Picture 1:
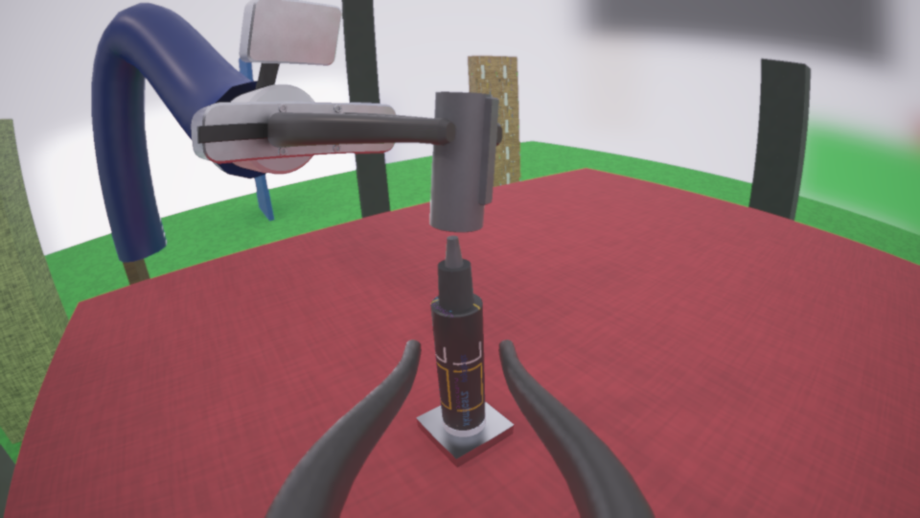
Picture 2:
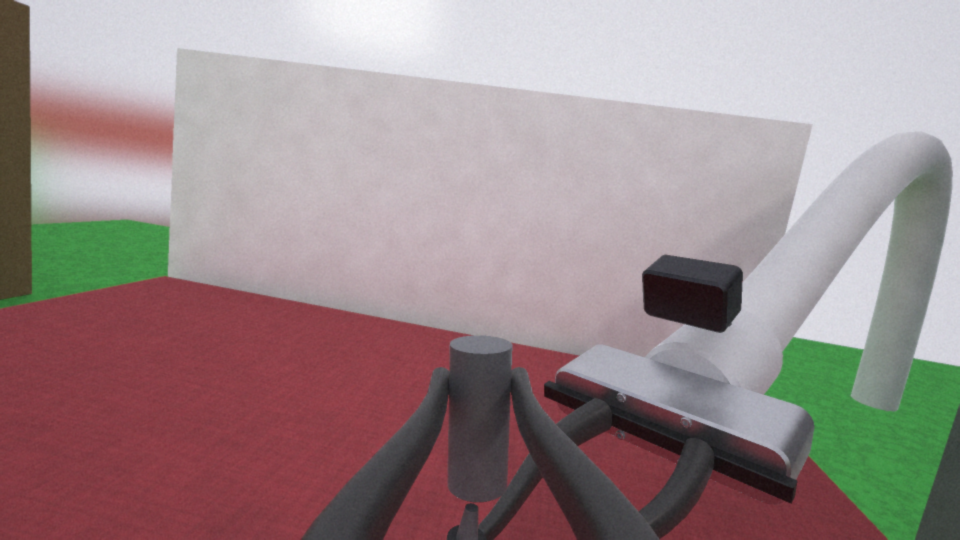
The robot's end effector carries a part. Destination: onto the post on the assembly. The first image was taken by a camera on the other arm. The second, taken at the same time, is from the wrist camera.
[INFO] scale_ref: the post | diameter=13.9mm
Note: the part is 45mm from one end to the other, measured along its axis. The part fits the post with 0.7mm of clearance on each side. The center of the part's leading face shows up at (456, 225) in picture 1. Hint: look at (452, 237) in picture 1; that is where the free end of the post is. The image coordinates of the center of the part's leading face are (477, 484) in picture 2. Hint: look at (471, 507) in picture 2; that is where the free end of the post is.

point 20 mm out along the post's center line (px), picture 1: (449, 183)
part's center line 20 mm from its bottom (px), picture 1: (459, 168)
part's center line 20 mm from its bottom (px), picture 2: (478, 424)
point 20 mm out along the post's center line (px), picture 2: (481, 448)
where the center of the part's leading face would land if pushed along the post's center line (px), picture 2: (474, 501)
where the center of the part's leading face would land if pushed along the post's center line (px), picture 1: (457, 240)
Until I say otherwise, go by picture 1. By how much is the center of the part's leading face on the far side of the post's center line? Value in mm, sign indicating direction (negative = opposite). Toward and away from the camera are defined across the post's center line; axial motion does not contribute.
-3.0
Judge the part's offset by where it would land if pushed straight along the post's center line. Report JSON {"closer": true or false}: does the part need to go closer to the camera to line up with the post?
{"closer": false}
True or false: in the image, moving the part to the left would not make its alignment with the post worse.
True
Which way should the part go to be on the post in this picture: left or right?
left
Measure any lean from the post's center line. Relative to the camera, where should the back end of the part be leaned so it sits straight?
Toward the camera
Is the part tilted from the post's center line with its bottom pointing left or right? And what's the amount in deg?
6 degrees left
